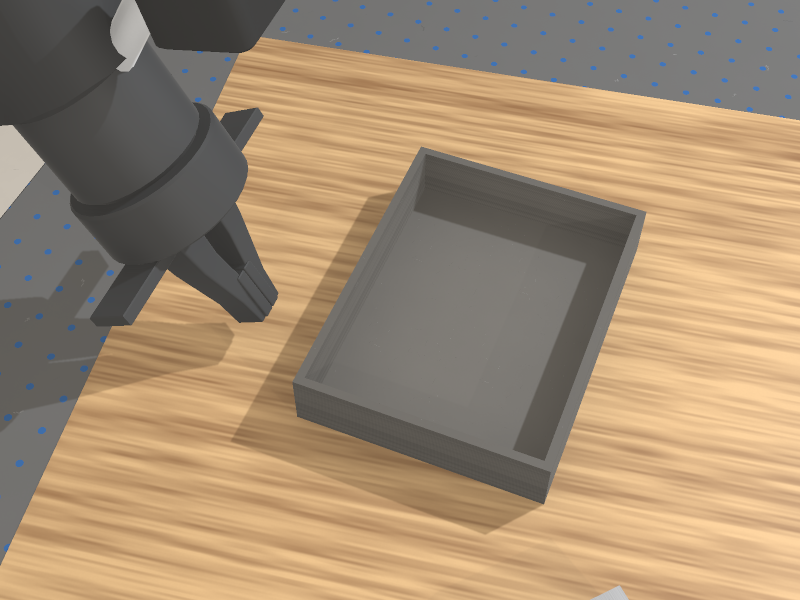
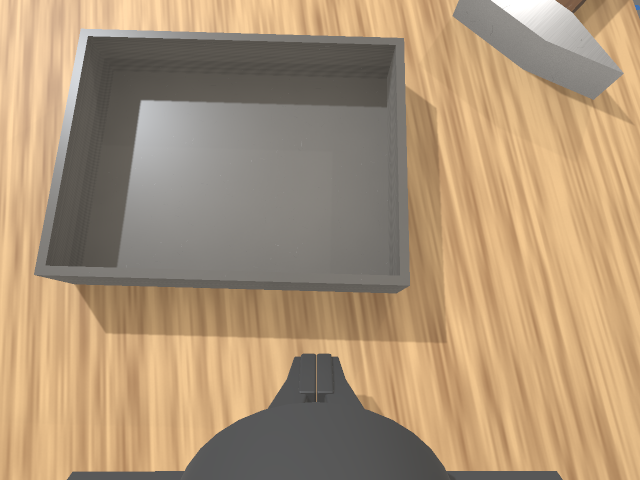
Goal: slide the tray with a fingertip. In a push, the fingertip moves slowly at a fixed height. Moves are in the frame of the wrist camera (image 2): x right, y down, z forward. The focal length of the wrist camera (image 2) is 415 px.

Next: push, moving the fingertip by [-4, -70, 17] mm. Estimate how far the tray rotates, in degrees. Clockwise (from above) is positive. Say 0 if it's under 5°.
-15
